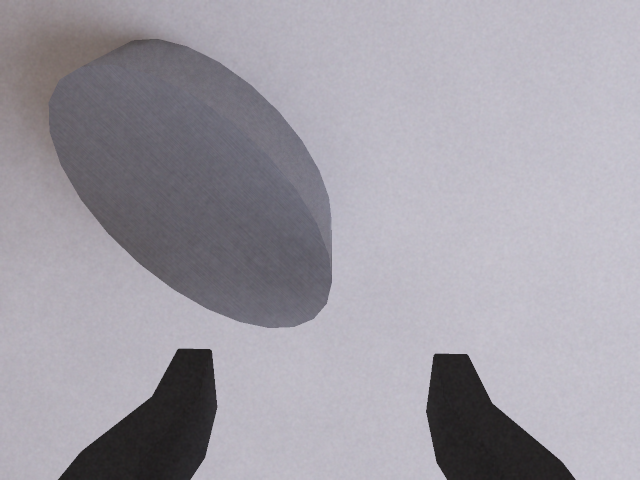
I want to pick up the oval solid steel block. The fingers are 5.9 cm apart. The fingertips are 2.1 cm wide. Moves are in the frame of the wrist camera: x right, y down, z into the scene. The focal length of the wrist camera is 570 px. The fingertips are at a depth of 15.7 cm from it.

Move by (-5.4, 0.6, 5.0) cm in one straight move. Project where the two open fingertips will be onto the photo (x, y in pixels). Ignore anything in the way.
(90, 363) and (253, 367)

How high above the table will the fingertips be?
3.7 cm

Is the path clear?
Yes.

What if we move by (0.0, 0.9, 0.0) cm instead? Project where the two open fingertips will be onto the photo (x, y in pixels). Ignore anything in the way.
(214, 412) and (429, 417)

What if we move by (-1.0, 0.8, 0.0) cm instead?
(179, 408) and (393, 412)

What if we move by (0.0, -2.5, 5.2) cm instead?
(241, 278) and (402, 281)
